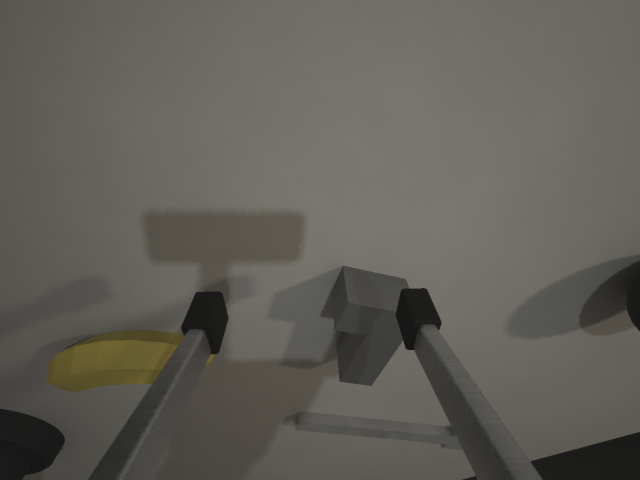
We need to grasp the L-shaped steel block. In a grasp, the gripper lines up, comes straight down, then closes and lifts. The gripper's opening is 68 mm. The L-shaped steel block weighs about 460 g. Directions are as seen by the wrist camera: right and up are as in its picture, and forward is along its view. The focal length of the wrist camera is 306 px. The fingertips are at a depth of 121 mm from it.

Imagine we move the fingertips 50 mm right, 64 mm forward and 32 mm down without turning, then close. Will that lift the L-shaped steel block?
Yes.
